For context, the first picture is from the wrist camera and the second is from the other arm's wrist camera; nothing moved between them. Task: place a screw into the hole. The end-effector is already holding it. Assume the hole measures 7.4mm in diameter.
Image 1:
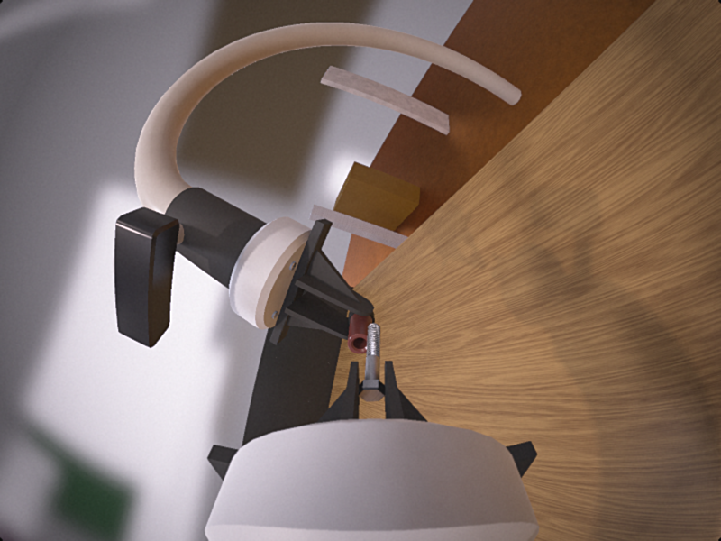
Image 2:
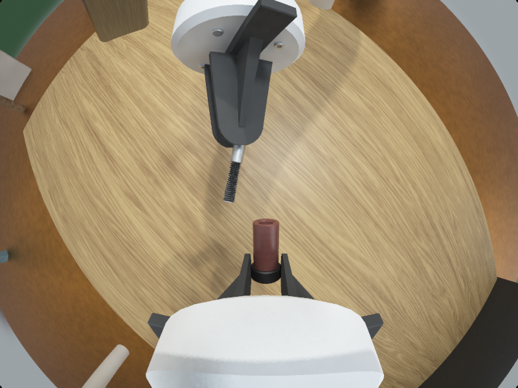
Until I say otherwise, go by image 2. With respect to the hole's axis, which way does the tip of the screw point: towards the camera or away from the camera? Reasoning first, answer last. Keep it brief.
If it were straight, the screw would be seen about 80° from end-on
It's seen about 81° from end-on
Its tail end leans 81 - 80 = 1° away from the camera, so its tip points towards the camera
Answer: Towards
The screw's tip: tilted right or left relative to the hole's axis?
Left
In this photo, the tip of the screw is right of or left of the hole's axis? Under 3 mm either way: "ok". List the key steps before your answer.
Tip at (228, 201), hole at (265, 221)
Gap along the axis ≈ 10.2 mm
Pushed straight in, it lands at (229, 221)
Its miss has a component of 36.7 px left
Scale that way ≈ 2.05 px/mm
Offset = 36.7 / 2.05 = 17.9 mm
Answer: Left
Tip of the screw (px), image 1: (374, 327)
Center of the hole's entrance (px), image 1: (360, 344)
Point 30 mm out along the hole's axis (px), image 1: (358, 383)
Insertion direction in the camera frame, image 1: [0.03, -0.33, 0.94]
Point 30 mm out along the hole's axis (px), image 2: (265, 159)
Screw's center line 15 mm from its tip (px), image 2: (234, 170)
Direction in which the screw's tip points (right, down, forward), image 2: [-0.20, 0.98, 0.09]
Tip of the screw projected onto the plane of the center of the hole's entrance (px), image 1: (374, 316)
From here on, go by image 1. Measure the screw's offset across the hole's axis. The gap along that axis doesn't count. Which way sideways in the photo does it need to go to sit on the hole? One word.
left
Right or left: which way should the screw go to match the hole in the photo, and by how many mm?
Left, 6.9 mm
